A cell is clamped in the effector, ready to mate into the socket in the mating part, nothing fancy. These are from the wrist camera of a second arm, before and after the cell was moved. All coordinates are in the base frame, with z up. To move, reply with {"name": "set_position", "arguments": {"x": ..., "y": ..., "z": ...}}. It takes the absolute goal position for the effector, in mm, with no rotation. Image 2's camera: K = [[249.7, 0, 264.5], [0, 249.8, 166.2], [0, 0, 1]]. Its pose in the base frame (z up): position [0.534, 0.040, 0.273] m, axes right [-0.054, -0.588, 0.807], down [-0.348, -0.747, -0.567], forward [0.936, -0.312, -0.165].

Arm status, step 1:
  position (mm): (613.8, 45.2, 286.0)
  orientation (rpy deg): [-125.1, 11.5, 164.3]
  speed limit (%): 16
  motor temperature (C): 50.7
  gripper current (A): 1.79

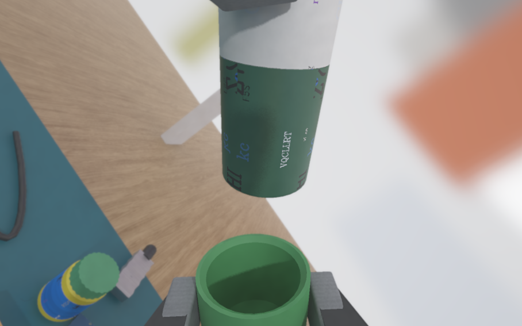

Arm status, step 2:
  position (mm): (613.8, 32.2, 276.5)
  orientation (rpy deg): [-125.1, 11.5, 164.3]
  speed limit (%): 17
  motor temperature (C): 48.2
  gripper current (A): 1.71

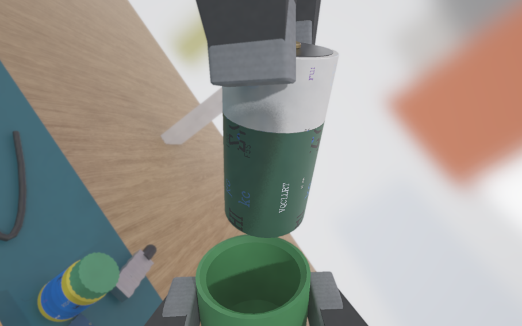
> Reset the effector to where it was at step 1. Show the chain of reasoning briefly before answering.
Now at (613.8, 32.2, 276.5)
Move by (0.0, 13.0, 9.5)
x: 613.8 + 0.0 = 613.8
y: 32.2 + 13.0 = 45.2
z: 276.5 + 9.5 = 286.0
Final answer: {"name": "set_position", "arguments": {"x": 613.8, "y": 45.2, "z": 286.0}}
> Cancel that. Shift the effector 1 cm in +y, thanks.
{"name": "set_position", "arguments": {"x": 613.8, "y": 42.2, "z": 276.5}}
